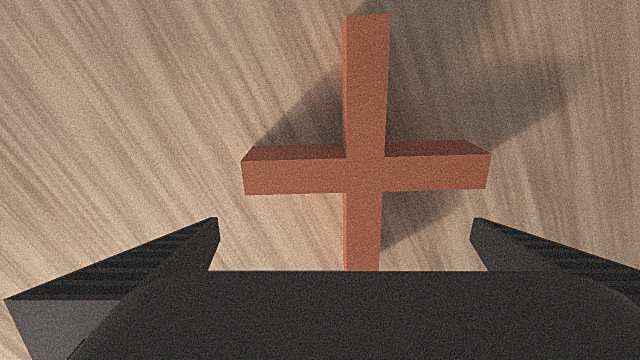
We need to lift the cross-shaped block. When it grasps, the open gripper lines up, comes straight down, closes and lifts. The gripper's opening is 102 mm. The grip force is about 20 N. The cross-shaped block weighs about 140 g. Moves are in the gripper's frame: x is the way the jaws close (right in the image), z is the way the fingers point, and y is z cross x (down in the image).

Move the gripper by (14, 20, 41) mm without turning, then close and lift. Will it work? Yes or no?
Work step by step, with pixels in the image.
Open fingertips: (272, 221) and (456, 222)
Their height above the table: 33 mm
Way in: clear.
Between the pads: nothing. They close 2 mm short of it.
Answer: No

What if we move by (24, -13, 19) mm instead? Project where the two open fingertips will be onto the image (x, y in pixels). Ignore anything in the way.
(282, 180) and (511, 180)

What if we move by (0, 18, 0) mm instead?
(224, 264) and (463, 264)

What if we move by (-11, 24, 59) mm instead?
(236, 213) and (401, 213)

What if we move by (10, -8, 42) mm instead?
(261, 174) and (455, 175)
